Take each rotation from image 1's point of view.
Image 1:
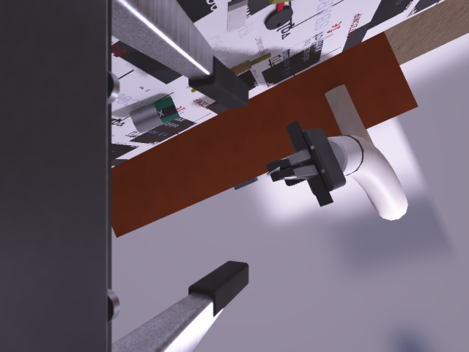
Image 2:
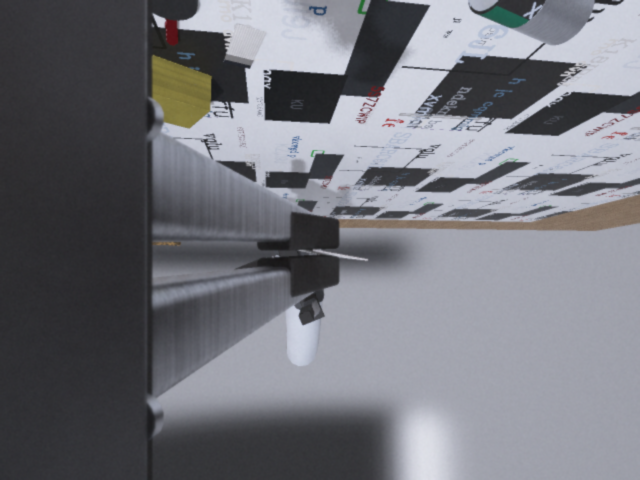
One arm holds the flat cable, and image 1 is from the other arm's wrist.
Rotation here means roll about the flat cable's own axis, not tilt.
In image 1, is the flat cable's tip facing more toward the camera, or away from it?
toward
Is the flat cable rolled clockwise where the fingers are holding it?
no
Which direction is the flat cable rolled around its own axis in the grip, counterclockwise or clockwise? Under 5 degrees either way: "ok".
counterclockwise
